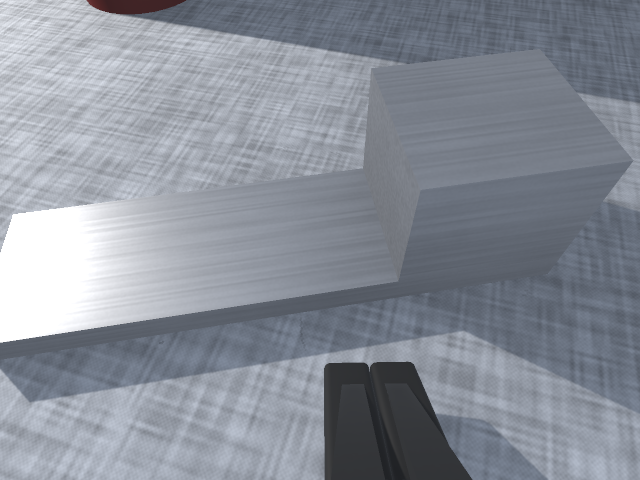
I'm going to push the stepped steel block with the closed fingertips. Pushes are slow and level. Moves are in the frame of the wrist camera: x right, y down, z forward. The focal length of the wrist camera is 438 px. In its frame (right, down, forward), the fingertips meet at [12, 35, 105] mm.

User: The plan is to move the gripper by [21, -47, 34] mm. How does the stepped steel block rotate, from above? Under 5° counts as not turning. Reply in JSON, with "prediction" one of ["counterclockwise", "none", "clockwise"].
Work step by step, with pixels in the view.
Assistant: The push goes from [369, 384] to [424, 201].
In the view, it goes mostly up.
The center of mass is at [373, 203]. Projected to the push's height, it's at [370, 228].
The push's line passes right of the center of mass.
Pushing up, right of the center of mass, turns it counterclockwise.
Answer: {"prediction": "counterclockwise"}

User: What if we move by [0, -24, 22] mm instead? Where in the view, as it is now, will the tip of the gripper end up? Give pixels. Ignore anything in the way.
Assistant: [360, 275]

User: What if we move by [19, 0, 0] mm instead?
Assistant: [448, 384]

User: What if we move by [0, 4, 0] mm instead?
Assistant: [369, 402]
